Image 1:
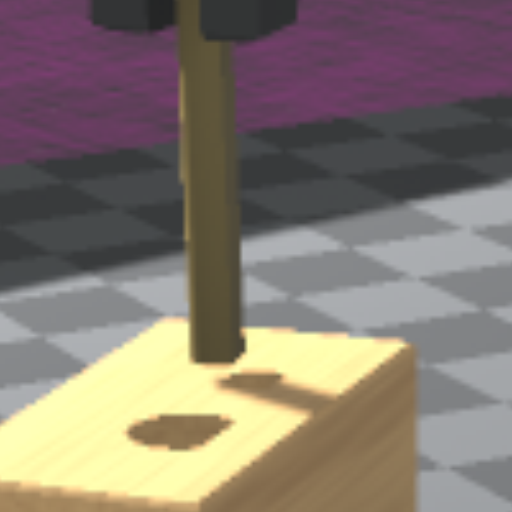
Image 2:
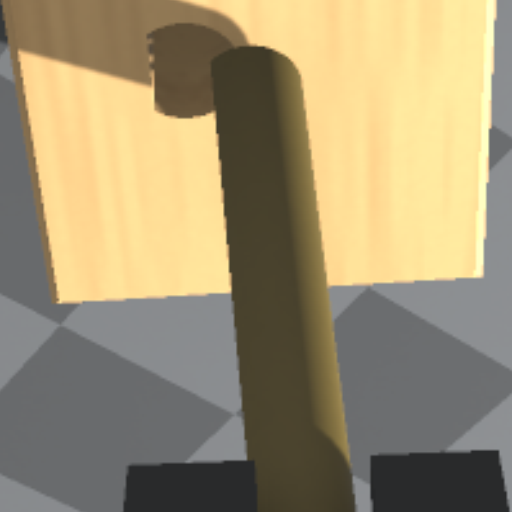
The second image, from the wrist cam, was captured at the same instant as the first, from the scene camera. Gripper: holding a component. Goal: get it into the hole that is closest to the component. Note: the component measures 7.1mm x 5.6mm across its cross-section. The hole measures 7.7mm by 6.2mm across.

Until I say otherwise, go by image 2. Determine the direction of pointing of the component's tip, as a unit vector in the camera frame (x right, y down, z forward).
[-0.08, -0.83, 0.55]
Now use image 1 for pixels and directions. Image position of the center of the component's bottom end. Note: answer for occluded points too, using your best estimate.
[221, 358]
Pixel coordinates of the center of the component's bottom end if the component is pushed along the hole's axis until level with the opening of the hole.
[222, 376]
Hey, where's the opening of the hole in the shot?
[256, 380]
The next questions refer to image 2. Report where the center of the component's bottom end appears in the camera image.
[249, 89]
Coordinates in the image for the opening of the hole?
[184, 71]
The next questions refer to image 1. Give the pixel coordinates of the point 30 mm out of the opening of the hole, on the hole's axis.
[250, 124]
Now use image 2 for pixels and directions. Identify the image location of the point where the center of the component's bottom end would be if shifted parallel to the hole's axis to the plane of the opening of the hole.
[248, 68]
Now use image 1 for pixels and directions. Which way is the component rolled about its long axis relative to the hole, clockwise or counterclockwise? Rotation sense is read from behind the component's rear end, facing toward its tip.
Counterclockwise
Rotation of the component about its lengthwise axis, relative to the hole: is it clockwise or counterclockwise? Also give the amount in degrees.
Counterclockwise, 9°
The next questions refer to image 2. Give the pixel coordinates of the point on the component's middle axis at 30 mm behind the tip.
[284, 422]
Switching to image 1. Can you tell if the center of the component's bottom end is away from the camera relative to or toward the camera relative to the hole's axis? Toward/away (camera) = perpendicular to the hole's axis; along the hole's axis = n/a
Away
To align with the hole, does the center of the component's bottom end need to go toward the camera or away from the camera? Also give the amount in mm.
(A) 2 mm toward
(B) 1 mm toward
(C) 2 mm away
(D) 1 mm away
A
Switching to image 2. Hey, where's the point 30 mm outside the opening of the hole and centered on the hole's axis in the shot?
[196, 390]
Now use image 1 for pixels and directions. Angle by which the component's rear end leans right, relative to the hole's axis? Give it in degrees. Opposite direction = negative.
-1
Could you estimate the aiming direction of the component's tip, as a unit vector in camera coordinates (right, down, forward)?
[0.06, 0.97, 0.23]
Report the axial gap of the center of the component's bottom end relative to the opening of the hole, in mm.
2 mm
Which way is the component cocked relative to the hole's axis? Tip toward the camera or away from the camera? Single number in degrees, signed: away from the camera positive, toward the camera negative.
-2
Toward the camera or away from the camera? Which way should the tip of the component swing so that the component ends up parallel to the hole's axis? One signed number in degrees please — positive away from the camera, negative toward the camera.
2
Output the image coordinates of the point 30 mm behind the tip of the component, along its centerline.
[211, 100]
